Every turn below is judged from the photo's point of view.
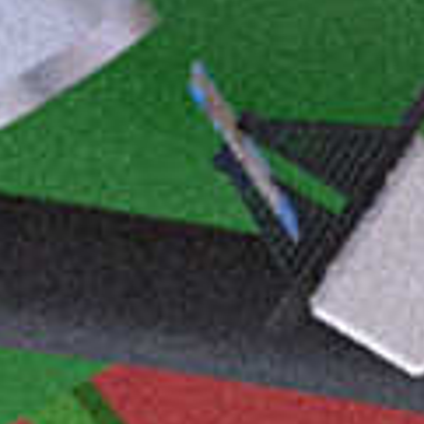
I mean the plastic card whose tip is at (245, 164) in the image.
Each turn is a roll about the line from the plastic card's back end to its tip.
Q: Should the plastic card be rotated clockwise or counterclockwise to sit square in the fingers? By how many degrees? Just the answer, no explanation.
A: counterclockwise, 24°

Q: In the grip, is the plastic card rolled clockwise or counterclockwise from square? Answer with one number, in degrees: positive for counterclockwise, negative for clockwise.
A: -24

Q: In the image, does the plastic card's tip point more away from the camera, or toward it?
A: toward
